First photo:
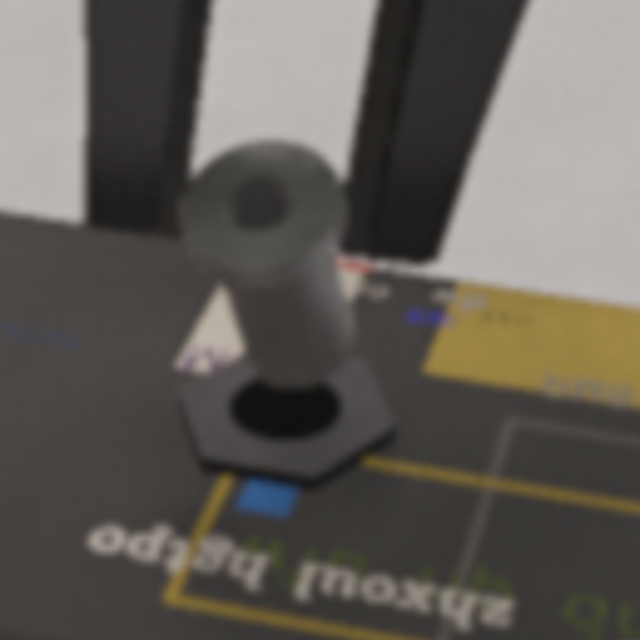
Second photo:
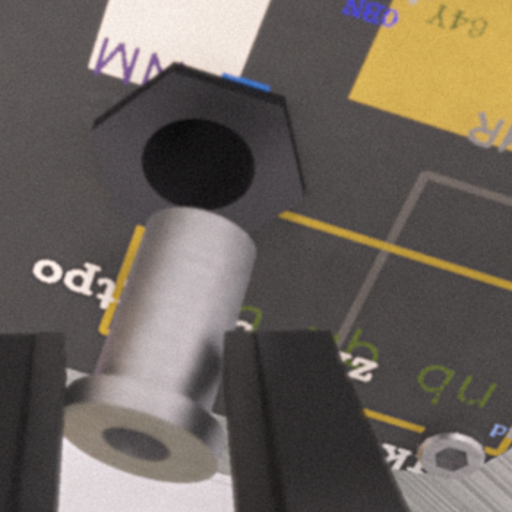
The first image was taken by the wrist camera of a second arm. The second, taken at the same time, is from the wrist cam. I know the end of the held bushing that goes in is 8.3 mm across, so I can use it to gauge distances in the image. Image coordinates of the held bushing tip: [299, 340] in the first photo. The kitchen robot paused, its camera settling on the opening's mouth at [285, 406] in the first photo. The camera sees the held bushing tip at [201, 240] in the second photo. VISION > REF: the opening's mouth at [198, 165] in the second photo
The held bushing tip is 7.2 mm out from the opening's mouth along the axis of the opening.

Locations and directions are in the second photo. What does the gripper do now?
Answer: Tilt the held bushing's tail end 6.8 degrees right and 20.1 degrees closer to the camera, pivoting on its leading end. Move the held bushing 1.2 mm left and 1.3 mm closer to the camera. Then guide it straight in.

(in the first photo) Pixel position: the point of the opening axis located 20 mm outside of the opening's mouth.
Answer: [283, 179]

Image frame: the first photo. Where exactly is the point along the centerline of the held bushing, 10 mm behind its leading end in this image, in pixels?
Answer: [276, 258]

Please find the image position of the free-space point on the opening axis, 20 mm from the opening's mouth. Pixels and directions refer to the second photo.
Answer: [164, 348]

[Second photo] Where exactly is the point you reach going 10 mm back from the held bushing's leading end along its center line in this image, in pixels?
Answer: [162, 361]

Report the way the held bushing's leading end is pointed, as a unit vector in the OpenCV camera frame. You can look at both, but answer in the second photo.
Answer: [0.29, -0.77, 0.57]

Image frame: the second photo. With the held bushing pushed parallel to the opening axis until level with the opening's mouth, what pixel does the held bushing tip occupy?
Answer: [211, 181]

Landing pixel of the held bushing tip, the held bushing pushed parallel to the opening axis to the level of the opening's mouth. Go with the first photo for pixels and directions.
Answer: [299, 418]

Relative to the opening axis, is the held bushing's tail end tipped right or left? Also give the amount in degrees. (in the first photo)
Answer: 9.1 degrees left

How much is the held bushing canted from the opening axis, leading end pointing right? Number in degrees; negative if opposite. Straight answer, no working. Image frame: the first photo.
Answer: +9.1
